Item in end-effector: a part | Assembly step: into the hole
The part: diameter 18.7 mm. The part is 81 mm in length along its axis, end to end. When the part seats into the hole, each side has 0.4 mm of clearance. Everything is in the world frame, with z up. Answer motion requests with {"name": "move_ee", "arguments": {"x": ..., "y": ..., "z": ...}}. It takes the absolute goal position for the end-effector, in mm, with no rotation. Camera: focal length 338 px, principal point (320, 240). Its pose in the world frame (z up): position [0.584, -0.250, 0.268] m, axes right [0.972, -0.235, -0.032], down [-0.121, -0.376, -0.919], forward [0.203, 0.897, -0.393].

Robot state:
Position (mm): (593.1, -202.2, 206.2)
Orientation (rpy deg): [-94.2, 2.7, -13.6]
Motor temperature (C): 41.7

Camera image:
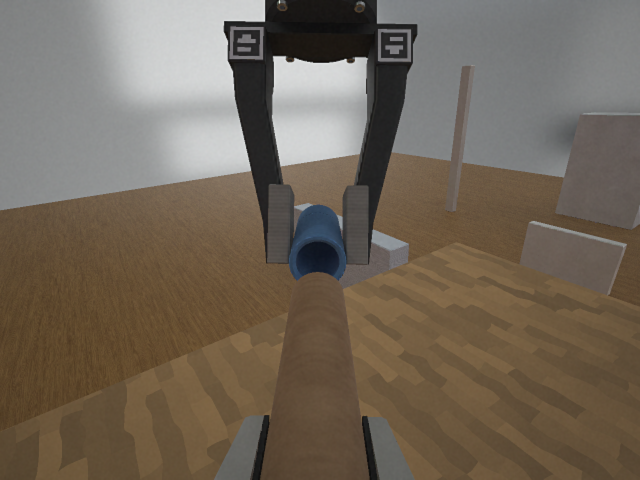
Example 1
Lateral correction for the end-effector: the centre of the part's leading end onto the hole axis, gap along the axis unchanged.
{"name": "move_ee", "arguments": {"x": 592.9, "y": -202.1, "z": 206.3}}
